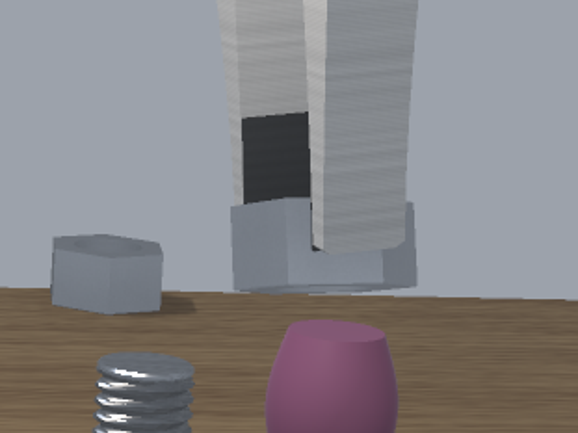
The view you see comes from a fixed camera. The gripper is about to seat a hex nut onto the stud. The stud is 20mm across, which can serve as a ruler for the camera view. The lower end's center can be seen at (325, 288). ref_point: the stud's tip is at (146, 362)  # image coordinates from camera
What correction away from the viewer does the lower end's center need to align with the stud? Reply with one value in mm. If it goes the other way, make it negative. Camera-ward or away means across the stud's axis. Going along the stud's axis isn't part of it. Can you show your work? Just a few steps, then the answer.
Lower end at (325, 288), stud at (146, 362)
Gap along the axis ≈ 14.5 mm
Pushed straight on, it lands at (320, 359)
Its miss has a component of 17.4 px away from the viewer
Scale that way ≈ 1.16 px/mm
Offset = 17.4 / 1.16 = 15.0 mm
Answer: -15.0
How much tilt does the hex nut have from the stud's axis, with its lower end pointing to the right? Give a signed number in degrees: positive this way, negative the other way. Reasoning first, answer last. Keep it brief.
Lower end at (325, 288)
10 mm back along its center line: (323, 239)
If it were straight, that would be at (328, 240)
The difference has a component of 5.2 px to the left
At about 5.02 px/mm, that's 5.2 / 5.02 = 1.0 mm
Its top leans asin(1.0 / 10) = 6° that way, so its lower end points to the right
Answer: 6
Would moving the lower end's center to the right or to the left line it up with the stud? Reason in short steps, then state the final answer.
Lower end at (325, 288), stud at (146, 362)
Gap along the axis ≈ 14.5 mm
Pushed straight on, it lands at (320, 359)
Its miss has a component of 173.9 px to the right
Scale that way ≈ 5.05 px/mm
Offset = 173.9 / 5.05 = 34.4 mm
Answer: Left
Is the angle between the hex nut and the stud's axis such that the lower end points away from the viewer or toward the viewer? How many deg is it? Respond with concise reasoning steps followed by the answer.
If it were straight, the hex nut would be seen about 78° from end-on
It's seen about 93° from end-on
Its top leans 93 - 78 = 15° away from the viewer, so its lower end points toward the viewer
Answer: 15° toward
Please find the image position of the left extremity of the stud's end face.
(100, 359)
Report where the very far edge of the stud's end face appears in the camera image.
(148, 352)
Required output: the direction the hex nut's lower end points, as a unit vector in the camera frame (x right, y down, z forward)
[0.02, 0.99, -0.16]
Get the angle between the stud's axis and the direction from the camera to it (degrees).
76
